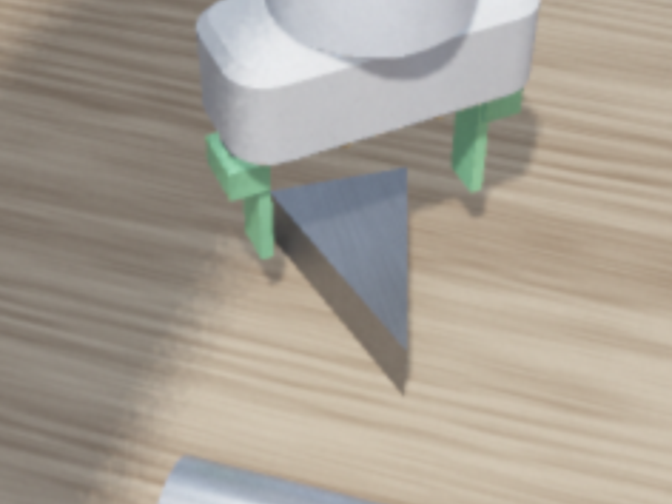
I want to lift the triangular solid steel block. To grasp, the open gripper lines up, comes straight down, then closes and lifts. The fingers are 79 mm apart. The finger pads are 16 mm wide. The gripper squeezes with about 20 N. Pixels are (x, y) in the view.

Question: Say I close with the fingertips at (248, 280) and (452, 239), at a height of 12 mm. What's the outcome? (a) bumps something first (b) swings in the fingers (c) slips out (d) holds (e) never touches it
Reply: d
